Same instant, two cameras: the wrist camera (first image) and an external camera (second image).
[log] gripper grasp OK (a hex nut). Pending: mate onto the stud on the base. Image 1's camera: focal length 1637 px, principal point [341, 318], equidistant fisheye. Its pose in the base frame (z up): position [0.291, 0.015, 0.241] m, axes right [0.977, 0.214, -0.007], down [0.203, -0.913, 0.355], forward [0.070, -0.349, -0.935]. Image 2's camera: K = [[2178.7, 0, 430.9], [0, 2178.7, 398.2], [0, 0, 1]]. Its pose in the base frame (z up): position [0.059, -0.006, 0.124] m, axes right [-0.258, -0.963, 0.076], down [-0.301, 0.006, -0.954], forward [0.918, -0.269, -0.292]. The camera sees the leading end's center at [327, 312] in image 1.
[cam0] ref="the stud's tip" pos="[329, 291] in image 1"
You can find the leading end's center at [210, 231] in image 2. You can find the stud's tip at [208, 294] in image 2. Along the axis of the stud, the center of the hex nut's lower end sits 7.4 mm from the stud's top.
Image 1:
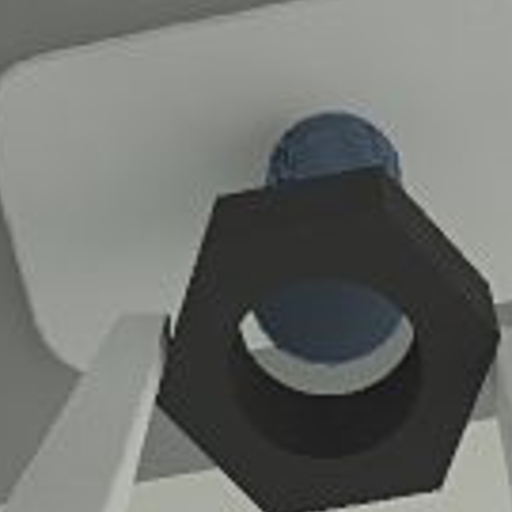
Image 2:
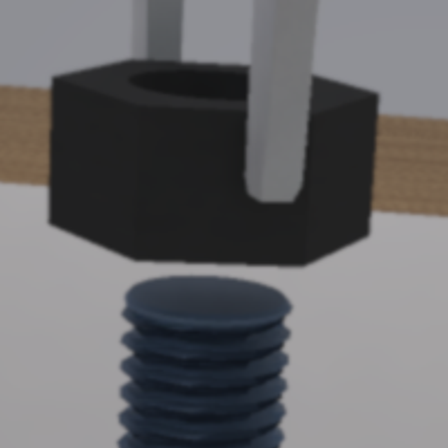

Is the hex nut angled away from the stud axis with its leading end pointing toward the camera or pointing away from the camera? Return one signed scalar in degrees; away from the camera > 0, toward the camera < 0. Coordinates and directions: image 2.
0

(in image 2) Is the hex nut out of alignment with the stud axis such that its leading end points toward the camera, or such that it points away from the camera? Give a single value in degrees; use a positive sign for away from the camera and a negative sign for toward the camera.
0

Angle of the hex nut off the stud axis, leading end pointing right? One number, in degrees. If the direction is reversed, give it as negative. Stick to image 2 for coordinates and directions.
0

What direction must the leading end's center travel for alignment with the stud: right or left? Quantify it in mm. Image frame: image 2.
0.0 mm

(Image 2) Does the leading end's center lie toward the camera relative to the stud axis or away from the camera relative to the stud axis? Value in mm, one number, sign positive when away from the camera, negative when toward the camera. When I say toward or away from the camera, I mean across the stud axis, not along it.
-0.1

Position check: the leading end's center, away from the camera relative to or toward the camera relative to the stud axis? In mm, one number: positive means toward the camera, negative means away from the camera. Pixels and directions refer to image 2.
0.1
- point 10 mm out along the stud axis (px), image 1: [328, 321]
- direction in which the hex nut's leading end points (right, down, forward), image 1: [0.01, -0.36, 0.93]
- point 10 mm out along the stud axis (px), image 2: [212, 210]
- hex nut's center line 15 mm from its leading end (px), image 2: [216, 102]
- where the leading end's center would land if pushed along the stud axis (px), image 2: [207, 294]
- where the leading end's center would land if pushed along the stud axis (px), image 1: [328, 290]
